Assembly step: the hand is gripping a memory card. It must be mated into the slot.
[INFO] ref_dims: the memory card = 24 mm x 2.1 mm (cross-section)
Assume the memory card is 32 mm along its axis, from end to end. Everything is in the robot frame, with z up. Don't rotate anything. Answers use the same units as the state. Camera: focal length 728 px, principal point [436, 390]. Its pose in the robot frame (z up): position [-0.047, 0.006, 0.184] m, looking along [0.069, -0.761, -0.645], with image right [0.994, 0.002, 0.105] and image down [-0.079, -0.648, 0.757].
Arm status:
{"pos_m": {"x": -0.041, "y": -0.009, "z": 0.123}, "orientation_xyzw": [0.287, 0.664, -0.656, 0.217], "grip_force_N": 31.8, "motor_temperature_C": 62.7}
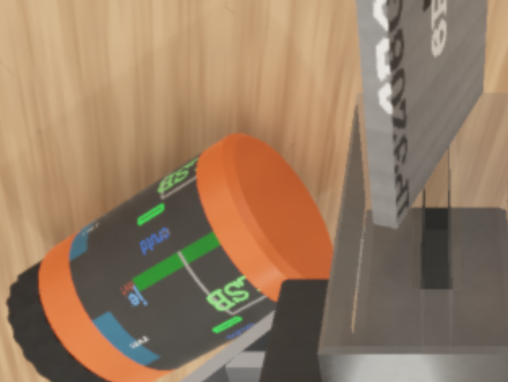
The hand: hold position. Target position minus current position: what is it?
{"x": 0.000, "y": 0.000, "z": 0.000}

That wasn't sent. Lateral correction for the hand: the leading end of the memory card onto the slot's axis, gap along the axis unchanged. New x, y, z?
{"x": -0.041, "y": -0.009, "z": 0.126}
